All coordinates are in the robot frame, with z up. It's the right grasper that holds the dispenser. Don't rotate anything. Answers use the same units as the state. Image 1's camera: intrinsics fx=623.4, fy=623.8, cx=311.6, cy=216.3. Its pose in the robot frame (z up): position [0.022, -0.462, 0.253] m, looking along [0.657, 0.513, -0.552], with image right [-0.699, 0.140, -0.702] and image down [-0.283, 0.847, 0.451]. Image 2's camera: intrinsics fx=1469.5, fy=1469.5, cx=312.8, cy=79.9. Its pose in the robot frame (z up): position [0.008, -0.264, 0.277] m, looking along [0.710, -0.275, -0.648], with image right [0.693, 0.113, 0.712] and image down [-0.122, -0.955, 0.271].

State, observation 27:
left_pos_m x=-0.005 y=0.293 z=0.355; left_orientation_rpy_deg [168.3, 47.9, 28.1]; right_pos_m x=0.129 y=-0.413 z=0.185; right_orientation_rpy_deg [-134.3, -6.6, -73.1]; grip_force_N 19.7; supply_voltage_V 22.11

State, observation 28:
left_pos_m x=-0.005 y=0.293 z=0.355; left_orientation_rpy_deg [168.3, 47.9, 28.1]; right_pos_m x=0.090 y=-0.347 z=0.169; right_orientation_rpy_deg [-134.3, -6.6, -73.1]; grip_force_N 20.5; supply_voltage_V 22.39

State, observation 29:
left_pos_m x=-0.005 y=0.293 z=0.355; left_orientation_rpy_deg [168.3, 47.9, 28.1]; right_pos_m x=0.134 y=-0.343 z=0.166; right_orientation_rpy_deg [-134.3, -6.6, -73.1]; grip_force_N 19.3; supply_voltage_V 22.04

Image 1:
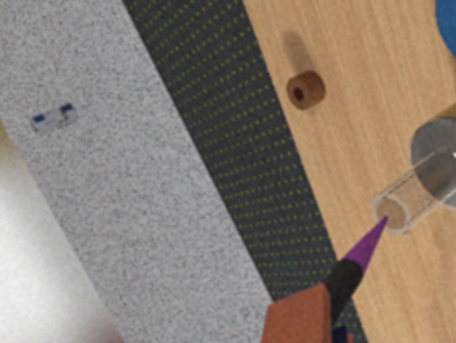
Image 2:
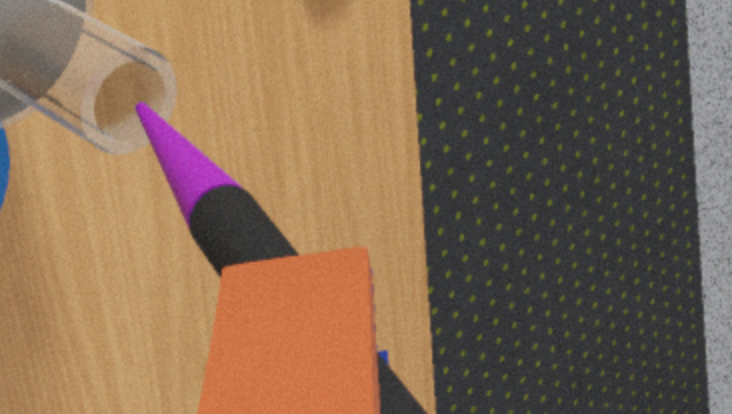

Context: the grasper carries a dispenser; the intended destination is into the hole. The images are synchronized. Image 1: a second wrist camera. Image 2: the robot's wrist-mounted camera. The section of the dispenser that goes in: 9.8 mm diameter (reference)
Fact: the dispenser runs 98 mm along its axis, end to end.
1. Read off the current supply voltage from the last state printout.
22.04 V
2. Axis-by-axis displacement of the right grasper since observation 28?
x=0.044 y=0.004 z=-0.003
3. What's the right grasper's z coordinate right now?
0.166
